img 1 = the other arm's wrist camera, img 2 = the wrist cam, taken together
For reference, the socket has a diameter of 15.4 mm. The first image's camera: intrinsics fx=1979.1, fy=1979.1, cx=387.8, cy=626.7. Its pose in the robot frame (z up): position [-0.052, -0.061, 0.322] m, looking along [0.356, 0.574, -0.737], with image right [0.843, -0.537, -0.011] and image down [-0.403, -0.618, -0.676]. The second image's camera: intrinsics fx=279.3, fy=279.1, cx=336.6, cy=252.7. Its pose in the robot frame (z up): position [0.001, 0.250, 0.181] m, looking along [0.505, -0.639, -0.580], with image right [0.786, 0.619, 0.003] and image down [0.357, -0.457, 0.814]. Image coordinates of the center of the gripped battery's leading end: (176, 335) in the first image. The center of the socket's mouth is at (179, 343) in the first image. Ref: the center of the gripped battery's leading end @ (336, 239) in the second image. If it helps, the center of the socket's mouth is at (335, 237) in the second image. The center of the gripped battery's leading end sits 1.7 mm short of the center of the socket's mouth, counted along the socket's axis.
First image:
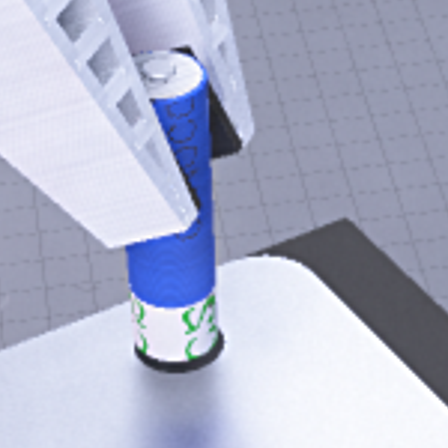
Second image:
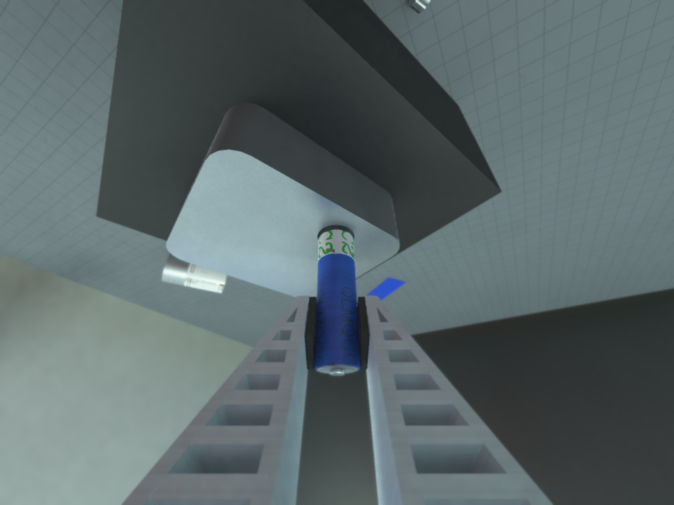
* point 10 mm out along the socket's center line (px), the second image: (336, 257)
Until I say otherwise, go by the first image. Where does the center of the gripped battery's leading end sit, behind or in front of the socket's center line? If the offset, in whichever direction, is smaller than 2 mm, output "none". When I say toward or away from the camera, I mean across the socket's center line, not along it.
none
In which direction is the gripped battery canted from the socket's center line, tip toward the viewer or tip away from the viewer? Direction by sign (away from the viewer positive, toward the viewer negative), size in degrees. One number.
+0.6
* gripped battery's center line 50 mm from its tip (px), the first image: (159, 74)
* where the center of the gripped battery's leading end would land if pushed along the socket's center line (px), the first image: (177, 343)
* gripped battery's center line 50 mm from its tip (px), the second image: (337, 369)
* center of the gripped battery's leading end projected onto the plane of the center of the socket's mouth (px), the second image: (336, 236)
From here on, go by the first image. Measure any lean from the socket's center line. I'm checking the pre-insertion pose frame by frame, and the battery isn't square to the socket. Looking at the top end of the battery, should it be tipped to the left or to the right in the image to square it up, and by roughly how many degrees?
To the left, about 2.2°
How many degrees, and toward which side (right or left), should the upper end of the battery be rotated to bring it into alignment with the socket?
2.2° to the left
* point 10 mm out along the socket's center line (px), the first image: (173, 296)
